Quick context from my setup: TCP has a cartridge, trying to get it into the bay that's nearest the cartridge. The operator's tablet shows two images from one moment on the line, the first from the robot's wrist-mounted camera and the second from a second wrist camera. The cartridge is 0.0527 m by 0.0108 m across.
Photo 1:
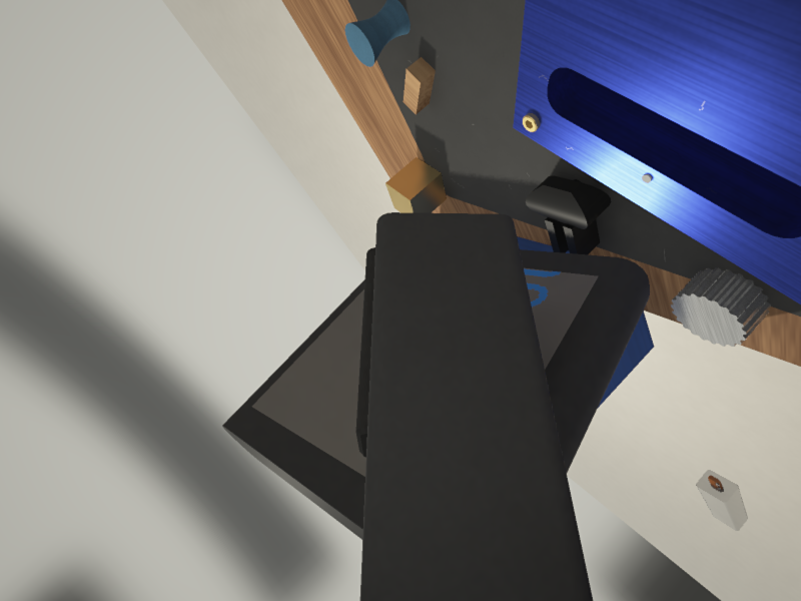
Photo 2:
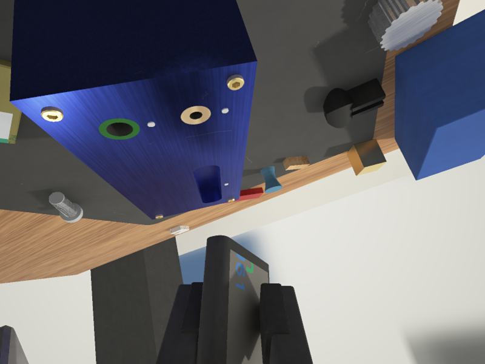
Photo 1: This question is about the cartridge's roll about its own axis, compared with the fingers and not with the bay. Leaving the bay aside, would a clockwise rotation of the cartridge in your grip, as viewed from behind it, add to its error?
No
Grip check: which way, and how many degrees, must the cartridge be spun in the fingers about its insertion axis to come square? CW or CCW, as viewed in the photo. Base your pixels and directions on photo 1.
CW 28°
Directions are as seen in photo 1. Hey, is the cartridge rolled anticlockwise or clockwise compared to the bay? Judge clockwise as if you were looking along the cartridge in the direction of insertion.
anticlockwise
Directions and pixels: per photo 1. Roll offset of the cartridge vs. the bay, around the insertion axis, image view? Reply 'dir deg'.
ccw 28
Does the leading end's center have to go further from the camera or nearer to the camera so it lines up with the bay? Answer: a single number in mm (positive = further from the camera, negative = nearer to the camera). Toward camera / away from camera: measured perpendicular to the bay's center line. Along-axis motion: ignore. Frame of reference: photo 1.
-9.8
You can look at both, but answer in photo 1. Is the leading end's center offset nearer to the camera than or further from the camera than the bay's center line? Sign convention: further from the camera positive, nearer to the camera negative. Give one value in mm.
9.8
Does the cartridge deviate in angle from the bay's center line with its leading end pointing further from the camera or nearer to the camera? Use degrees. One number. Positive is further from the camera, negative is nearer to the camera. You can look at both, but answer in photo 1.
18
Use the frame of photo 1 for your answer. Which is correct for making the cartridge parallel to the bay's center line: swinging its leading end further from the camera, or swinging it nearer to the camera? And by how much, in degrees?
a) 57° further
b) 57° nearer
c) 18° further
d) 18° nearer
d
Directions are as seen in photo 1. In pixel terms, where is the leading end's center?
(500, 269)
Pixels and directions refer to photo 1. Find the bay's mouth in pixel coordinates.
(663, 147)
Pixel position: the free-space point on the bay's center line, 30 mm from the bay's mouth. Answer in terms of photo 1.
(556, 251)
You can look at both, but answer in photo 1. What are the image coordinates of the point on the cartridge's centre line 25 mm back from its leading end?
(430, 362)
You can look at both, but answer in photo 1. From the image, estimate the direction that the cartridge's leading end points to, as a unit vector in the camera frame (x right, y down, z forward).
[0.58, -0.66, 0.48]
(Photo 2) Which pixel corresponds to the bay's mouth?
(209, 187)
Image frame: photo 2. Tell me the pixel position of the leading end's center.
(241, 253)
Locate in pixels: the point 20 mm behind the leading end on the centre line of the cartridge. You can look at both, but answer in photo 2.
(241, 296)
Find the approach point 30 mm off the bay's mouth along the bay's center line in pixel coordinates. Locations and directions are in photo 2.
(222, 244)
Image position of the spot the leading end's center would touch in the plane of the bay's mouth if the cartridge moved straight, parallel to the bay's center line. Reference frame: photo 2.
(225, 188)
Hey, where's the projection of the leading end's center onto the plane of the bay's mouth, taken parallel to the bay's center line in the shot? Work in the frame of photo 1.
(617, 158)
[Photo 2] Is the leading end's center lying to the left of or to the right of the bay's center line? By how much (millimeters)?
7.9 mm right
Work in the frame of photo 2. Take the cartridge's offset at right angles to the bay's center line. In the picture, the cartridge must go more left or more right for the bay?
More left
